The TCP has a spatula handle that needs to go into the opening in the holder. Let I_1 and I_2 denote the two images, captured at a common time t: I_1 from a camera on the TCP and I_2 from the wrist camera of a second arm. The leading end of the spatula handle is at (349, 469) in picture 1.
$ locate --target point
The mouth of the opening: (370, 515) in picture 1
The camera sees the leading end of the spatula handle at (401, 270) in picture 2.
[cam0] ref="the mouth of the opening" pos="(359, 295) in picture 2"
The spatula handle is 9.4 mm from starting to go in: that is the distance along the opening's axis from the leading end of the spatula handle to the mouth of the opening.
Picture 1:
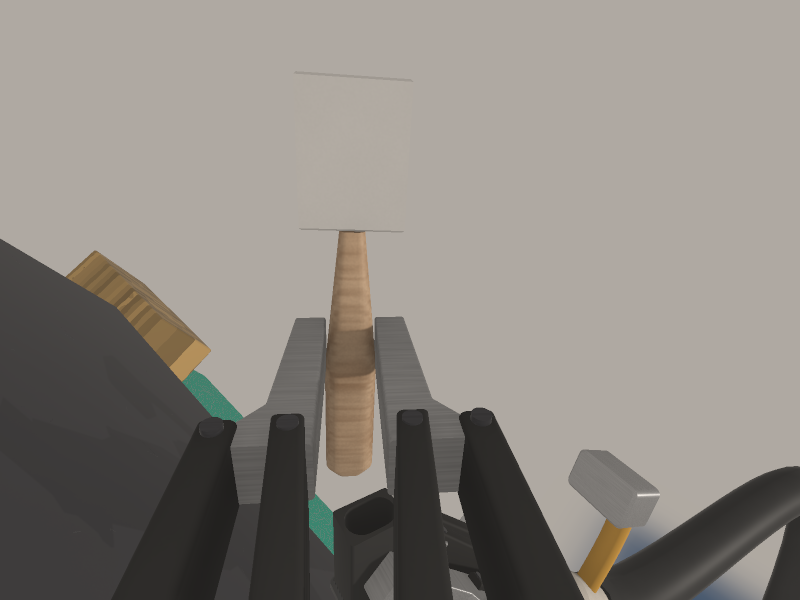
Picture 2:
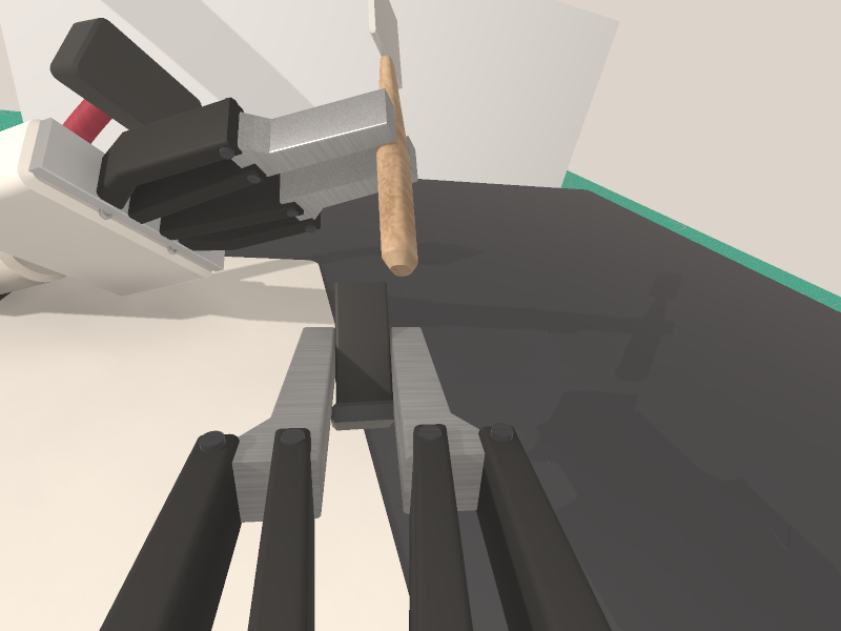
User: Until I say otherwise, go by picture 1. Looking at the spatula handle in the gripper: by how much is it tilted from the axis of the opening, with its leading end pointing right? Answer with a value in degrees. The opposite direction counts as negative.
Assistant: -1
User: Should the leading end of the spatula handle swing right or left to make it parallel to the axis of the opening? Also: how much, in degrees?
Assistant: 1 degree right
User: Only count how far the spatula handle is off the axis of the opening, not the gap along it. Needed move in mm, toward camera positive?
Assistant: 12.1 mm
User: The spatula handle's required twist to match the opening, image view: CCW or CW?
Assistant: CCW
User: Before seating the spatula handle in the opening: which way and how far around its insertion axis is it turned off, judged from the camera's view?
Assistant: clockwise 26°
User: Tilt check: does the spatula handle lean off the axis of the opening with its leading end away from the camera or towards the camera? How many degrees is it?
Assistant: 0 degrees
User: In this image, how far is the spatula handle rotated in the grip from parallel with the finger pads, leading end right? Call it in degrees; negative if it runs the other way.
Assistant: -1
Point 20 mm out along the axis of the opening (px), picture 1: (371, 472)
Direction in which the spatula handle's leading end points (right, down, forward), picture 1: [-0.06, 0.92, 0.40]
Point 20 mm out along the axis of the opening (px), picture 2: (357, 240)
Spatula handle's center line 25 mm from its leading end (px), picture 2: (396, 206)
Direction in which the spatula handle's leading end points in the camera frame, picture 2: [0.07, 0.95, -0.31]
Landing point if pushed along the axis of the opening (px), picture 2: (402, 296)
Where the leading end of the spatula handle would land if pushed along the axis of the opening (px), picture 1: (349, 488)
